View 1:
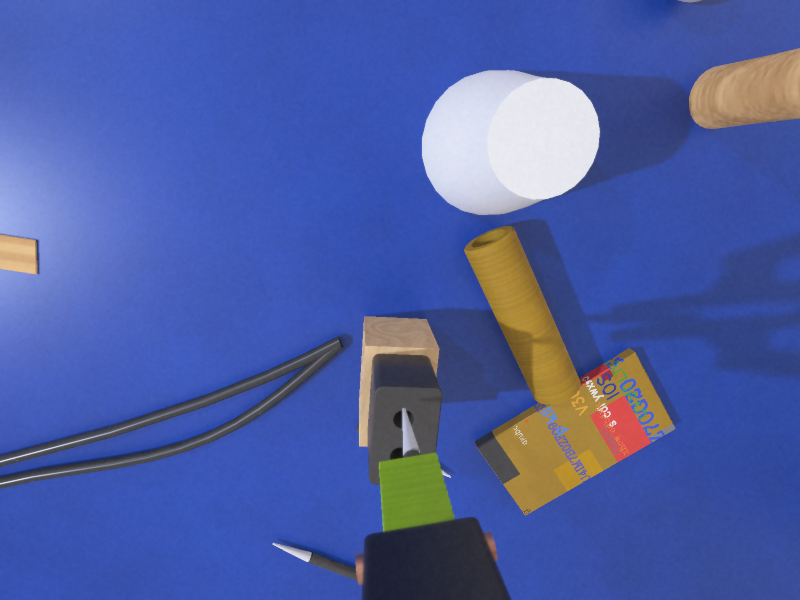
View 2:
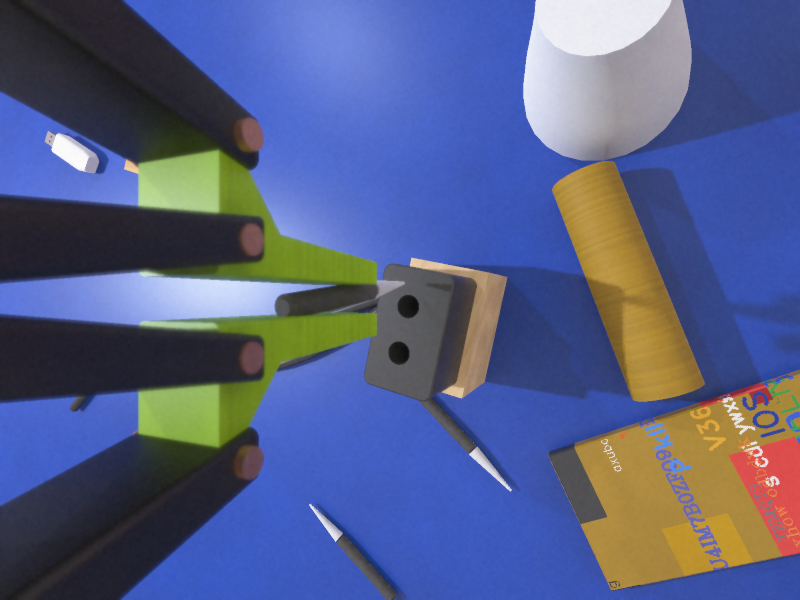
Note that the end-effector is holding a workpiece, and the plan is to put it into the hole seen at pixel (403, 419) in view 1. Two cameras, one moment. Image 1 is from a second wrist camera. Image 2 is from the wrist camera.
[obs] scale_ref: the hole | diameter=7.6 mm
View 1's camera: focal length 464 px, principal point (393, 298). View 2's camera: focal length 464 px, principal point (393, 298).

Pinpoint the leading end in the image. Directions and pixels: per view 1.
(403, 409)
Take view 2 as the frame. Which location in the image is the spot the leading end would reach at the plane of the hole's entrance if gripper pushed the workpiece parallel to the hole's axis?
(409, 283)
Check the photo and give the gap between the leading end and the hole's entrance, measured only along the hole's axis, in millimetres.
5.3 mm
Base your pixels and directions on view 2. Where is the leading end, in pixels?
(403, 283)
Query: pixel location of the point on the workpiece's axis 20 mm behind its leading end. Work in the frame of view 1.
(410, 448)
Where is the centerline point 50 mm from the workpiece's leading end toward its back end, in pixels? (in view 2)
(312, 302)
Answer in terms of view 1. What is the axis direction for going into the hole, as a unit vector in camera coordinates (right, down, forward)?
[-0.07, -0.29, 0.95]
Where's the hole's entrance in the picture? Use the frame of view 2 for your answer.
(408, 306)
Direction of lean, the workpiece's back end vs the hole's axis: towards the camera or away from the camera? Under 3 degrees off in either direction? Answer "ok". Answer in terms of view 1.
away
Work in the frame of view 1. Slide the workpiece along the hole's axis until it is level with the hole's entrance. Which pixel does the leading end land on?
(402, 401)
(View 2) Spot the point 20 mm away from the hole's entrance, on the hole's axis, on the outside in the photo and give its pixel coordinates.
(381, 307)
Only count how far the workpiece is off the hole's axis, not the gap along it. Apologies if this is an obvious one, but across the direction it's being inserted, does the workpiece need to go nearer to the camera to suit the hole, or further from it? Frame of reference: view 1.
further
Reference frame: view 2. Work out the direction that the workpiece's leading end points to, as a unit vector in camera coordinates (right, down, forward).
[0.40, -0.11, 0.91]
